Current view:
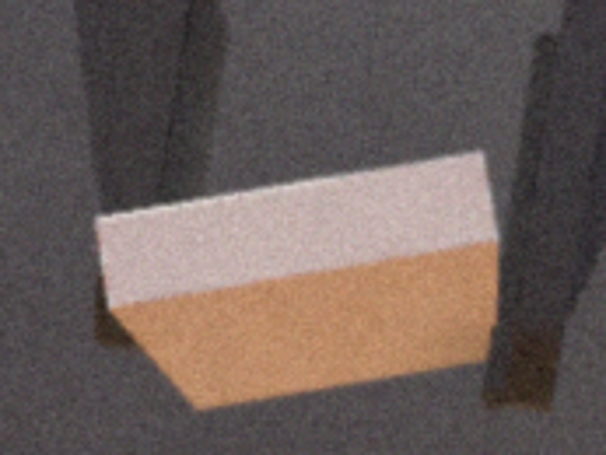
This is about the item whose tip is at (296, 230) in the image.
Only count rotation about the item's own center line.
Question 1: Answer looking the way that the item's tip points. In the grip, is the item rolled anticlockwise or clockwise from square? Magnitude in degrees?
18.4° clockwise
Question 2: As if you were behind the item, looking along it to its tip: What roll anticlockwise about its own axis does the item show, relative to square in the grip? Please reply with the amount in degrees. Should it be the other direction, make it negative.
-18.4
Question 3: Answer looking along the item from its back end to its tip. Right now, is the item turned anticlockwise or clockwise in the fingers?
Clockwise
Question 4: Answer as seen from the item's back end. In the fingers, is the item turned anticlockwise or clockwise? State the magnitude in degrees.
18.4° clockwise
